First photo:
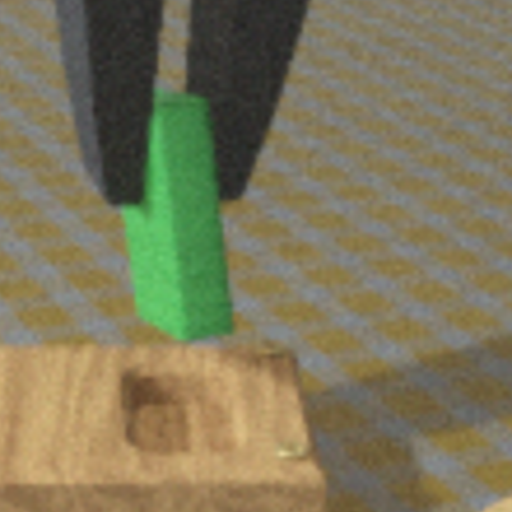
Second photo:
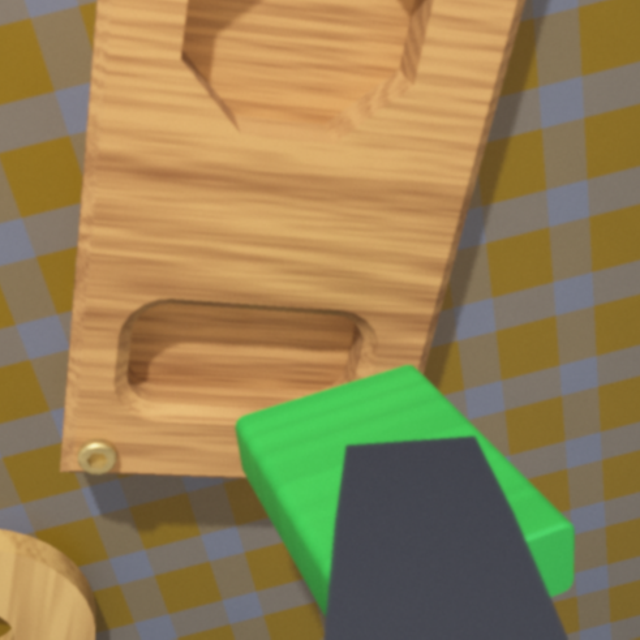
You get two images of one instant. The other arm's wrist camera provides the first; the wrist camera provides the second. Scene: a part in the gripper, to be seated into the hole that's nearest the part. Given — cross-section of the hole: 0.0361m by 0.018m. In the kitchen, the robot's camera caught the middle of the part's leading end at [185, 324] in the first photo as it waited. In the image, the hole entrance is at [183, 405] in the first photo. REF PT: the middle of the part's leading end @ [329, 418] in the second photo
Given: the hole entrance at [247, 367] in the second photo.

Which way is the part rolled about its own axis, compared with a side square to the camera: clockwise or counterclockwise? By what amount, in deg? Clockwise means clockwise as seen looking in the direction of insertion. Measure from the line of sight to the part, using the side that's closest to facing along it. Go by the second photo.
Clockwise, 25°
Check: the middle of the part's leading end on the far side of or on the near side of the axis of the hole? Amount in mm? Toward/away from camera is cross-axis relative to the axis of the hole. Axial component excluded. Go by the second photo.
Far side, 5.1 mm
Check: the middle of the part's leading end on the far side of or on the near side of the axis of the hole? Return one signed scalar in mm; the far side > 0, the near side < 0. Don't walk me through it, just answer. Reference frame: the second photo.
5.1
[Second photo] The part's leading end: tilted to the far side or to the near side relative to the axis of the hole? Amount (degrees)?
Far side, 2°
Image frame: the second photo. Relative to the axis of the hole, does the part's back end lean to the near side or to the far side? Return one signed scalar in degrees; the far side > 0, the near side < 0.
-2
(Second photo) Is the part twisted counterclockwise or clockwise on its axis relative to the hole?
Counterclockwise
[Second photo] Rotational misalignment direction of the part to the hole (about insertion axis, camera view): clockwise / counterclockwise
counterclockwise
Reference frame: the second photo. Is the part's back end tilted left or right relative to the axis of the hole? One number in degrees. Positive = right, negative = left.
12
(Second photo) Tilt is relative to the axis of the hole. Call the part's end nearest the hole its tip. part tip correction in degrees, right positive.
12
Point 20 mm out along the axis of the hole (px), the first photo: [181, 300]
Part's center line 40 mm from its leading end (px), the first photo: [156, 96]
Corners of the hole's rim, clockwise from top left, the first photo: [131, 365], [226, 365], [239, 448], [135, 449]
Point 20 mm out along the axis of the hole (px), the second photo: [265, 447]
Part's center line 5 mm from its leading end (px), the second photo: [342, 435]
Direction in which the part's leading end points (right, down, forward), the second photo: [-0.32, -0.39, 0.86]
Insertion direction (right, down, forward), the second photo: [-0.13, -0.48, 0.87]
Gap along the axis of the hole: 11.0 mm
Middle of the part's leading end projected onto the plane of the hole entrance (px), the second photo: [315, 376]
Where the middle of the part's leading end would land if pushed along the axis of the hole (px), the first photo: [186, 380]
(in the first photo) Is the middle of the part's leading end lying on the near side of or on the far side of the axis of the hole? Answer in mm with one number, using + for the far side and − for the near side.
11.0
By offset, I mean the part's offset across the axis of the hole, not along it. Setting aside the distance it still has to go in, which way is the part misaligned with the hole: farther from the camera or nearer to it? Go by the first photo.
Farther
